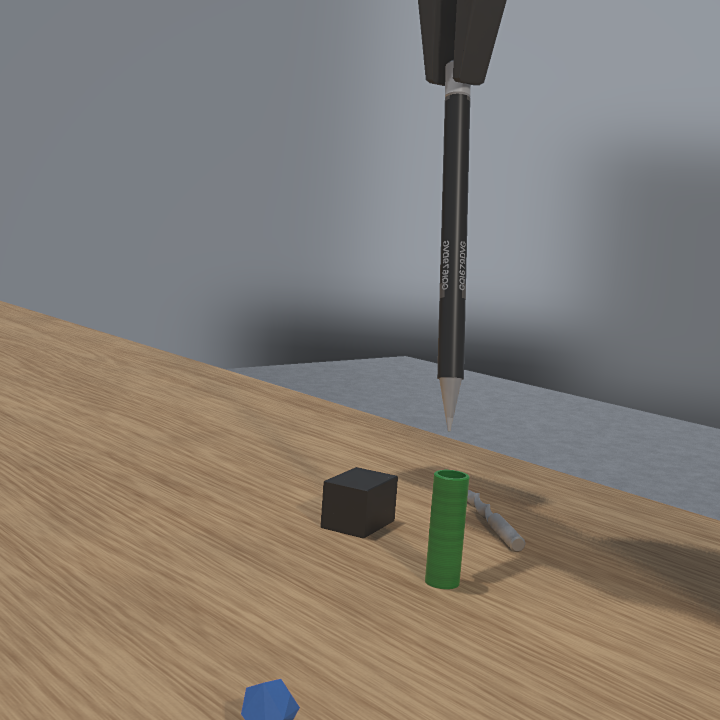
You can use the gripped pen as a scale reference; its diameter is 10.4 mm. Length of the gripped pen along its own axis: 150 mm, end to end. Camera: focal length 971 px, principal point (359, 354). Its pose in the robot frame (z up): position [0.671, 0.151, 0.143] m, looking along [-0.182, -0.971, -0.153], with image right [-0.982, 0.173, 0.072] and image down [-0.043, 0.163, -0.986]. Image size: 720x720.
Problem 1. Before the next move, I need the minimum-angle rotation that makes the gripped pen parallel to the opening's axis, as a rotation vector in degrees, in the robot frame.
[-17, 1, 0]
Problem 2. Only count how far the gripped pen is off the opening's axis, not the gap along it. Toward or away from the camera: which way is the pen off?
Away from the camera
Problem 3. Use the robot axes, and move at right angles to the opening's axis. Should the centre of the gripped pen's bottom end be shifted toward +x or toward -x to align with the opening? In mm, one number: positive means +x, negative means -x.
-0.5
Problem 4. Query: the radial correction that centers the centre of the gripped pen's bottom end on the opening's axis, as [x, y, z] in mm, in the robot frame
[-0.5, 7.1, 0.0]
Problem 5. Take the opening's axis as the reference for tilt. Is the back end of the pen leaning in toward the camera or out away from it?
away
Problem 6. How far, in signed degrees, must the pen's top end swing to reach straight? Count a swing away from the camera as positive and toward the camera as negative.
-16.7°
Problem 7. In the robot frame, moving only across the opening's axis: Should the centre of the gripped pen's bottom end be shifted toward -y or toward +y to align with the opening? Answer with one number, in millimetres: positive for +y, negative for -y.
7.1
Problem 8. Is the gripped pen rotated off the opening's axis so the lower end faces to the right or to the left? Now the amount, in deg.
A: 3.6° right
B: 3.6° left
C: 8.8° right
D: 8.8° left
A
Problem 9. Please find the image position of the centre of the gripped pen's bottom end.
(449, 431)
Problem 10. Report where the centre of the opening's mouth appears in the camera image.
(451, 474)
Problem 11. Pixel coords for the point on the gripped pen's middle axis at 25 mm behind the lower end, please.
(450, 367)
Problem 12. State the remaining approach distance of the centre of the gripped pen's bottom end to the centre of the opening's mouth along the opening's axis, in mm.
15.1 mm
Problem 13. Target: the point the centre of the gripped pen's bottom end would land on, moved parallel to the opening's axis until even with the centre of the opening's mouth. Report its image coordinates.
(445, 469)
